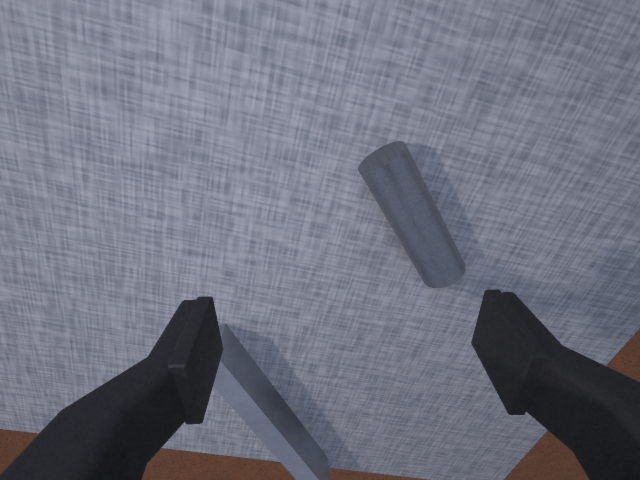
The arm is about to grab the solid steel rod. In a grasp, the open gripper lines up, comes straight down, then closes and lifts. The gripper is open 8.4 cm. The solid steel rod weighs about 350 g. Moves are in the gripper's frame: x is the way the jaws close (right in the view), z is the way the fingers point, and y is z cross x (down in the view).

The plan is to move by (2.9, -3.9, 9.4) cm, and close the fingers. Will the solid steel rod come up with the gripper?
No

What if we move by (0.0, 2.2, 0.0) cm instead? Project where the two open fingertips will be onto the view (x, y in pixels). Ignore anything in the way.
(228, 371) and (464, 365)

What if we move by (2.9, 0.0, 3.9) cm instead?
(308, 257) and (507, 253)
